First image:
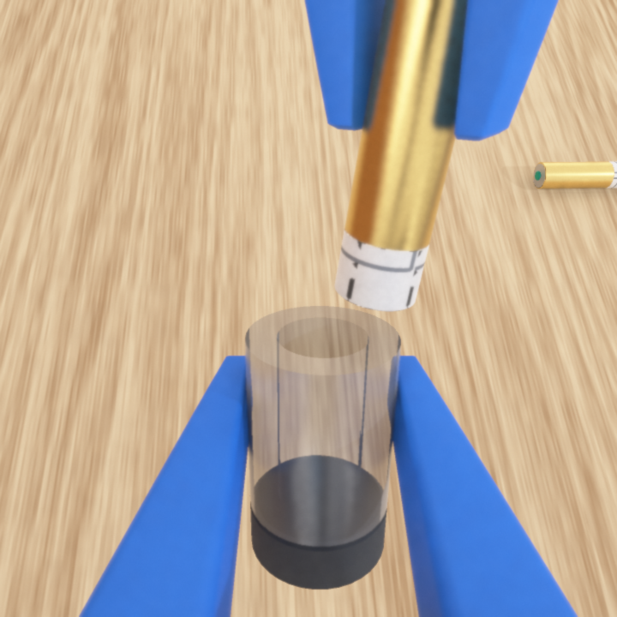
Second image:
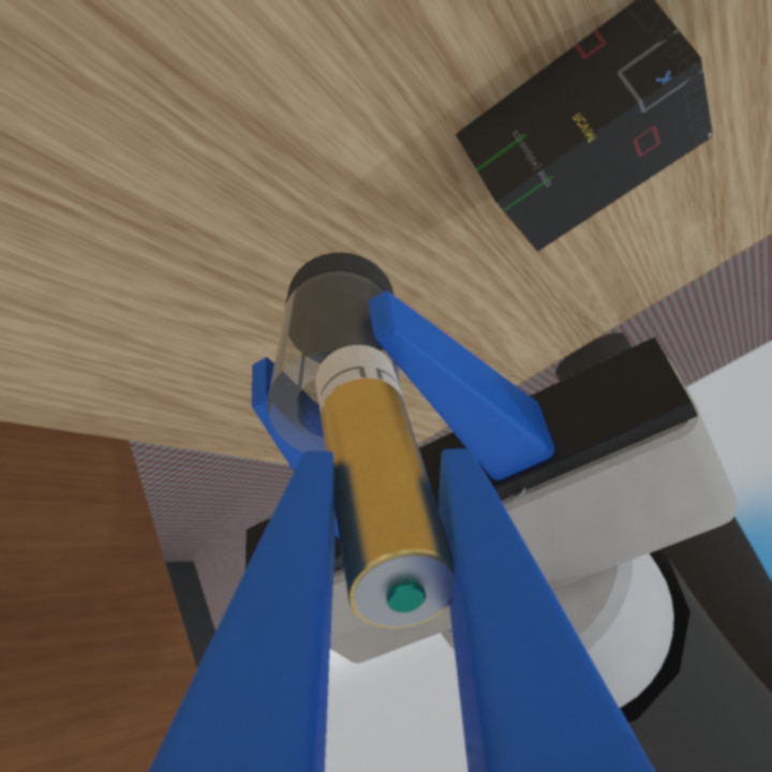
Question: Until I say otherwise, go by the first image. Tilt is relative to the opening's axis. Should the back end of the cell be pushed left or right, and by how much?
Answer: Left, 8°
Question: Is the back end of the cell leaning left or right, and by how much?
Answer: Right, 8°
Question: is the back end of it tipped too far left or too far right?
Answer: right
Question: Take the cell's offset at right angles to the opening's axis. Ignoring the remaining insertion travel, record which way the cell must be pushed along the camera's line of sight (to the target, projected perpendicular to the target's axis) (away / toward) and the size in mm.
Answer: Toward, 7 mm
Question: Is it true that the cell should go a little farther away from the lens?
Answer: No
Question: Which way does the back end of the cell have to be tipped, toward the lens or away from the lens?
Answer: Away from the lens
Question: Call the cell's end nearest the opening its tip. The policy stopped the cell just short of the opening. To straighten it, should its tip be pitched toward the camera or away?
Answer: Its tip should be pitched toward the camera.
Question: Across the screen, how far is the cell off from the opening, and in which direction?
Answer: 8 mm to the right
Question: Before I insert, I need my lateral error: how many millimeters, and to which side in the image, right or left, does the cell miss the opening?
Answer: 8 mm, right
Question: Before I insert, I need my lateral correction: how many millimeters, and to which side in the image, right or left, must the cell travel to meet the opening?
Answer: 8 mm, left
